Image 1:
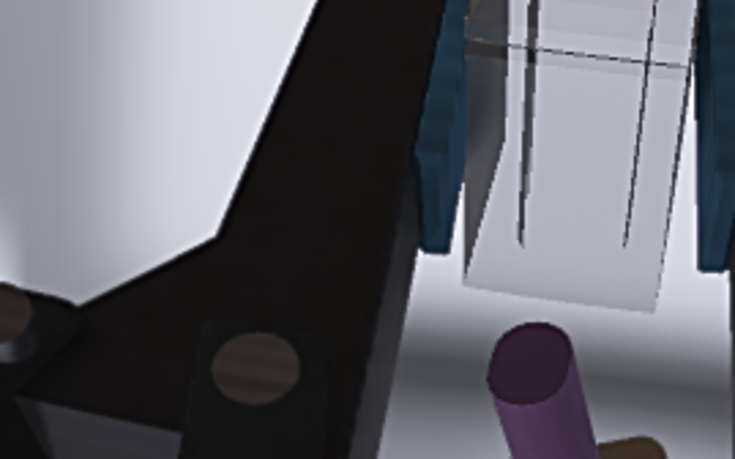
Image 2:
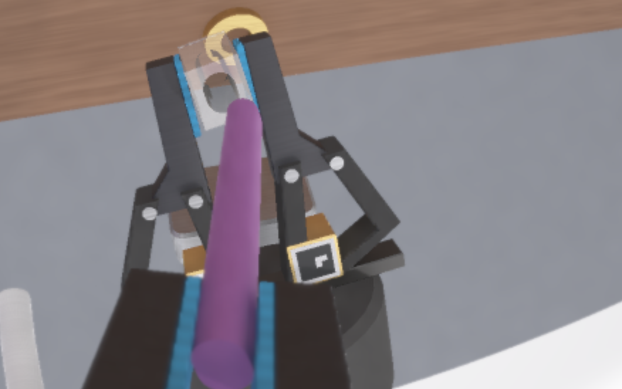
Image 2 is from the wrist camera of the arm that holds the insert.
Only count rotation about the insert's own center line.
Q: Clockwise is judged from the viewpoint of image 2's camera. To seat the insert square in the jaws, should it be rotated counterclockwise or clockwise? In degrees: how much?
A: Clockwise, 21.8°
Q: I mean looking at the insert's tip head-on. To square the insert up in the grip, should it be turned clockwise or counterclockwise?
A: Counterclockwise
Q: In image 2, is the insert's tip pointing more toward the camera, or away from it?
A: Away
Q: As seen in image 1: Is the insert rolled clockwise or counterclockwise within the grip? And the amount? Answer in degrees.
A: Clockwise, 21.8°
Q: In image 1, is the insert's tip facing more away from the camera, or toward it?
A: Toward
